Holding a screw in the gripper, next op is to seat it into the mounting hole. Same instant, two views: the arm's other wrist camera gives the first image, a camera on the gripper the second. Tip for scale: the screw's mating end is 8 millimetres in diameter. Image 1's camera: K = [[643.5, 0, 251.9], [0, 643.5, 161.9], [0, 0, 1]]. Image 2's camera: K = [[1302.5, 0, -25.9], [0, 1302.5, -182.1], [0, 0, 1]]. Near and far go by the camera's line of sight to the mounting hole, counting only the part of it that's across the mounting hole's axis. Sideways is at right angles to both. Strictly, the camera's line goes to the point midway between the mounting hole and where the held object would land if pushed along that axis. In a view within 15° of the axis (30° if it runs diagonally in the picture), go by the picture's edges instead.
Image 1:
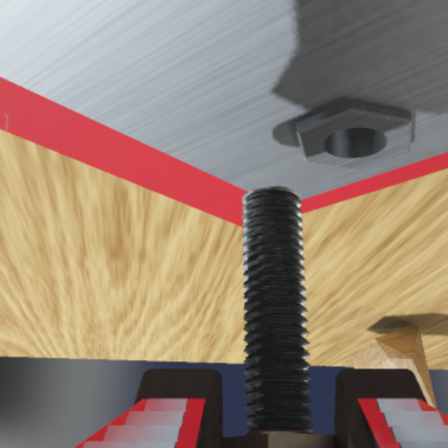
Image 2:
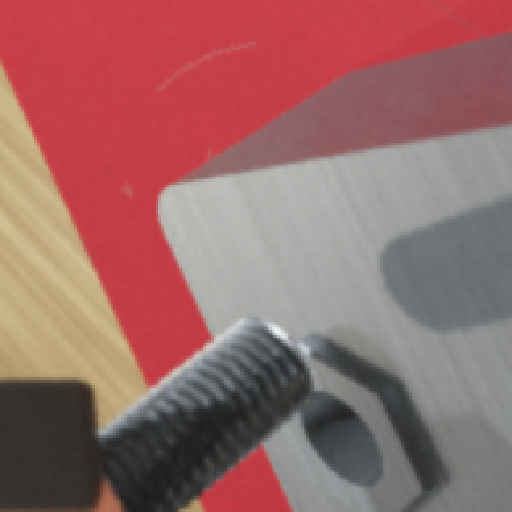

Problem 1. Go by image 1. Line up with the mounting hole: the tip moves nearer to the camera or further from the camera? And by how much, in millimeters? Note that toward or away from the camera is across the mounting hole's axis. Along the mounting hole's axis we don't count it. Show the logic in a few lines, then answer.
Image 1: tip at (271, 196), mounting hole at (355, 143)
Image 2: tip at (276, 359), mounting hole at (339, 438)
Let g be the gap along the axis, d the offset away from image 1's camera, and s the offset to the right in image 1
s ≈ -11.3 mm
In image 1 it looks 6.0 mm out along the axis: 0.88 g + 0.47 d + 0.03 s = 6.0
In image 2 it looks -7.1 mm across the axis (down is positive): -0.88 d + 0.47 s = -7.1
Solving: g = 6.1 mm, d = 2.0 mm
So: nearer, 2.0 mm
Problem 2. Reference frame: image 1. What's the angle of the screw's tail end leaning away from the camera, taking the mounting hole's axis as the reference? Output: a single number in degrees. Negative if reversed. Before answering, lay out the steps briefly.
Tip at (271, 196)
30 mm back along its center line: (279, 444)
If it were straight, that would be at (275, 444)
The difference has a component of 0.0 px further from the camera
At about 0.83 px/mm, that's 0.0 / 0.83 = 0.0 mm
Its tail end leans asin(0.0 / 30) = 0° that way
So: 0
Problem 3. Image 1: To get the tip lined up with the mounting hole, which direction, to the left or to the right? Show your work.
Tip at (271, 196), mounting hole at (355, 143)
Gap along the axis ≈ 6.2 mm
Pushed straight in, it lands at (271, 154)
Its miss has a component of 84.5 px to the left
Scale that way ≈ 7.48 px/mm
Offset = 84.5 / 7.48 = 11.3 mm
So: right
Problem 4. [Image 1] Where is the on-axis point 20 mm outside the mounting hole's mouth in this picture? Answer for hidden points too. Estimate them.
(367, 292)
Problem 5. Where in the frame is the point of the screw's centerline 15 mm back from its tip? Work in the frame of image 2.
(144, 467)
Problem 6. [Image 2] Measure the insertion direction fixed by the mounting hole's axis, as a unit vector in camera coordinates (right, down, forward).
[0.77, -0.28, 0.57]
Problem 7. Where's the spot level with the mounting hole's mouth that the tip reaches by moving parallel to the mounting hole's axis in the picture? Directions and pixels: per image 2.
(324, 320)
